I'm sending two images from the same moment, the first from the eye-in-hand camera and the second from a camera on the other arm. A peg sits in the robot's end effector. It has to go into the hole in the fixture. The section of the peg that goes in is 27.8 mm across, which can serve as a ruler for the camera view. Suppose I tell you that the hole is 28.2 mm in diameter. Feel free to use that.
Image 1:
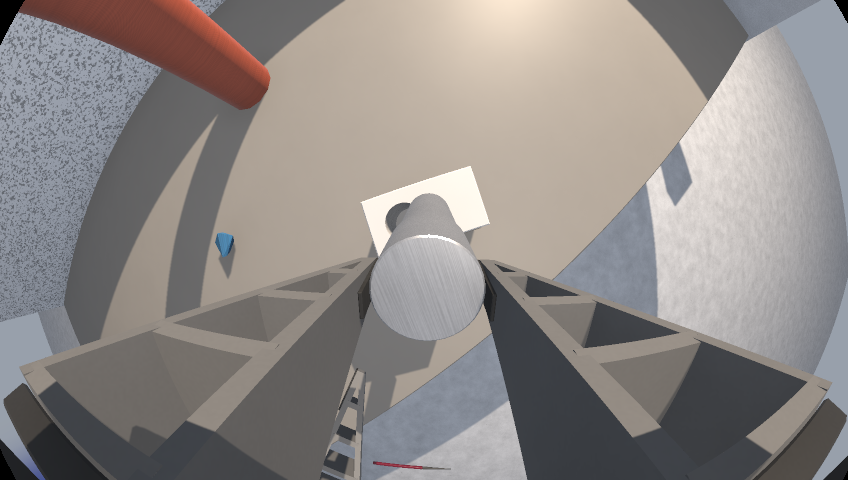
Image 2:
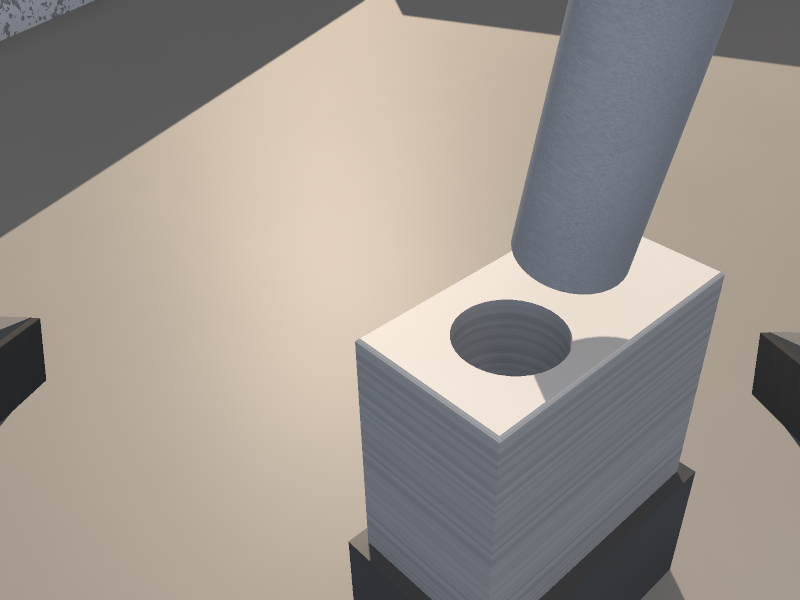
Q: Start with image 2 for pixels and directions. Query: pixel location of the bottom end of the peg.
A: [570, 250]
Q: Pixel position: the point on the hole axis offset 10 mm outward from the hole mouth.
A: [513, 300]
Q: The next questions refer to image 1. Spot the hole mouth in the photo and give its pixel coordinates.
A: [404, 222]
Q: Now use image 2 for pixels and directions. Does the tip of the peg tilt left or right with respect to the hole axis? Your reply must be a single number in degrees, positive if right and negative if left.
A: -7.7
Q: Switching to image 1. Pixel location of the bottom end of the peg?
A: [428, 214]
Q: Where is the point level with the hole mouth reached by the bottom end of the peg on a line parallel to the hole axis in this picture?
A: [429, 215]
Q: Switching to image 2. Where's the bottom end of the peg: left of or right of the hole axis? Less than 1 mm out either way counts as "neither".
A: Right
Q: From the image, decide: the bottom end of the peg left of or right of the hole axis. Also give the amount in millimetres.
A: Right, 11.8 mm
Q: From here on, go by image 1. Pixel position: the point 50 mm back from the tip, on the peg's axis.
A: [428, 230]
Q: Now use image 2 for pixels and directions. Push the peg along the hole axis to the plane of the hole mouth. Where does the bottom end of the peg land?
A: [564, 304]
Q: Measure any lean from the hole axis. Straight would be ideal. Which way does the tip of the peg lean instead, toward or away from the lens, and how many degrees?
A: Away from the lens, 9.3°
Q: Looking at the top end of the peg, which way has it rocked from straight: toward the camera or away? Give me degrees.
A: Toward the camera, 9.3°
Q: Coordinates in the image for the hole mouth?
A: [510, 335]
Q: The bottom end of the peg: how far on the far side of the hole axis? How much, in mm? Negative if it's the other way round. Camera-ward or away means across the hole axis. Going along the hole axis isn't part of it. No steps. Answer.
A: 14.2
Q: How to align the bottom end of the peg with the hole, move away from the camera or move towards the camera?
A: Towards
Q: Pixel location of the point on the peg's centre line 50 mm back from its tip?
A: [630, 60]
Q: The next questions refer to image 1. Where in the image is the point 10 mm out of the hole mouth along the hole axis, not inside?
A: [402, 221]
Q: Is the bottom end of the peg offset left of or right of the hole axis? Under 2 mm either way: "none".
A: Right
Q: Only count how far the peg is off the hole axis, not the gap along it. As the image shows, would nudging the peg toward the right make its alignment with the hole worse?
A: Yes
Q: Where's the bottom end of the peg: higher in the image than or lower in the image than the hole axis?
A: Higher
